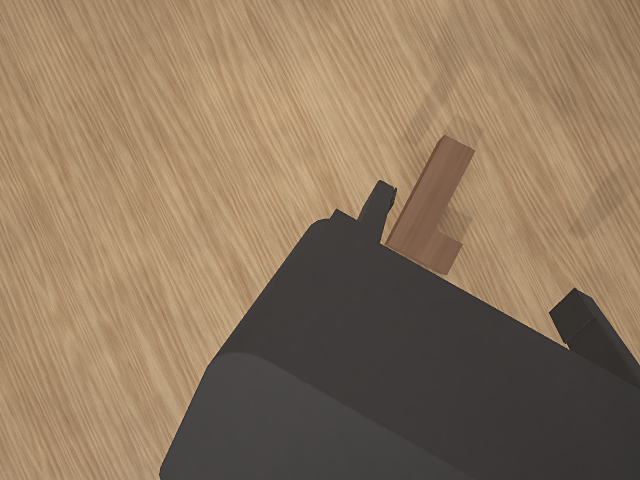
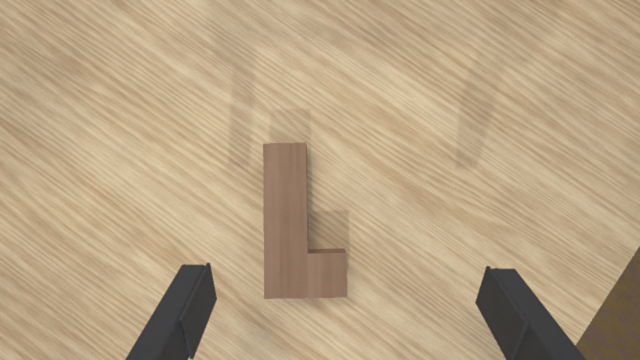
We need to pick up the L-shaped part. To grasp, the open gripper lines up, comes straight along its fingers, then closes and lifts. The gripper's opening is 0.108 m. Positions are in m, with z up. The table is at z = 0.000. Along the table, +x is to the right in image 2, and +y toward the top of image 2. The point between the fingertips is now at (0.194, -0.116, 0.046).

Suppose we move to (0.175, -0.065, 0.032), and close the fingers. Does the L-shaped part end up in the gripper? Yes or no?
No

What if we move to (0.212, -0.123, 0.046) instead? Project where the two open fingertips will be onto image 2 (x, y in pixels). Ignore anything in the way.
(259, 297) and (527, 301)

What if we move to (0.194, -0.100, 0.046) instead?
(214, 239) and (478, 243)

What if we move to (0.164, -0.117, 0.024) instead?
(168, 270) and (395, 273)

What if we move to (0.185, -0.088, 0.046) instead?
(196, 210) and (458, 212)

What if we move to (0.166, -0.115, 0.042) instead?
(151, 275) and (409, 278)

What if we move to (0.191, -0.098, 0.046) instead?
(209, 236) and (473, 239)
